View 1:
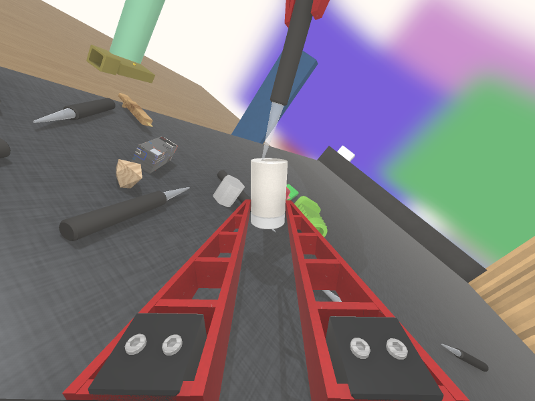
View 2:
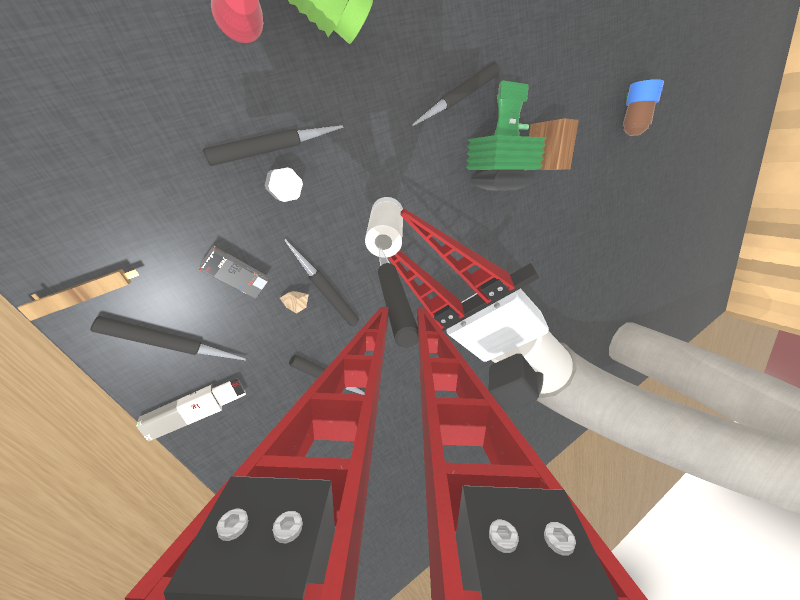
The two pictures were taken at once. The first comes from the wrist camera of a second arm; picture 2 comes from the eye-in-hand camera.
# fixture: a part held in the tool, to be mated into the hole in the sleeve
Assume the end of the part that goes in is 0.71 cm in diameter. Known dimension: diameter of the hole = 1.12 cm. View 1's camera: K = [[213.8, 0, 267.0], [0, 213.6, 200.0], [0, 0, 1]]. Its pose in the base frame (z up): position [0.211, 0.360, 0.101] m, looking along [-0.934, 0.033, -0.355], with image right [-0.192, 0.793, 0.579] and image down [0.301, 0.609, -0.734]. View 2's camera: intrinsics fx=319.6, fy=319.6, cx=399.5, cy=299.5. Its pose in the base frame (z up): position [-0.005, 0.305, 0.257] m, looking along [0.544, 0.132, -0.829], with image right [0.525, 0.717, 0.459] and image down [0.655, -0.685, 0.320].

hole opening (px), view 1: (269, 160)
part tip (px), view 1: (262, 159)
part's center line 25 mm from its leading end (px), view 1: (273, 119)
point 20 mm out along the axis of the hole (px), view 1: (270, 127)
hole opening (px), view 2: (383, 242)
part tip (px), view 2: (379, 247)
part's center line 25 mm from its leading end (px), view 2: (384, 264)
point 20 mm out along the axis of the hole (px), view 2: (381, 259)
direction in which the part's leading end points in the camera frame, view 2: [-0.17, -0.53, 0.83]
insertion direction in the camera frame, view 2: [0.03, -0.65, 0.76]
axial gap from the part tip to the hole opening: 0.3 mm
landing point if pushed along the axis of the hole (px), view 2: (379, 246)
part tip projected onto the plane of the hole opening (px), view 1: (262, 160)
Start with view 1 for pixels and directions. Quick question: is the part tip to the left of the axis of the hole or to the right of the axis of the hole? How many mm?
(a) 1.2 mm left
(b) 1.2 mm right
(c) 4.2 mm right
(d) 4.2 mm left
d
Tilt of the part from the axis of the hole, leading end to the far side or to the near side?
far side
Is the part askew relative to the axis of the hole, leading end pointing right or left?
left
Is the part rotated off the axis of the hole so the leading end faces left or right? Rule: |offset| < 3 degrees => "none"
left
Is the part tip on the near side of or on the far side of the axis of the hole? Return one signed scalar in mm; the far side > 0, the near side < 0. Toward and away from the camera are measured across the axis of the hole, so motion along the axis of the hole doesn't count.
-0.8
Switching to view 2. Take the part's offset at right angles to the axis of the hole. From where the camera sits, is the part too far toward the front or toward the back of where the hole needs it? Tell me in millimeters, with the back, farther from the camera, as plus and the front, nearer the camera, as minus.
+3.8 mm
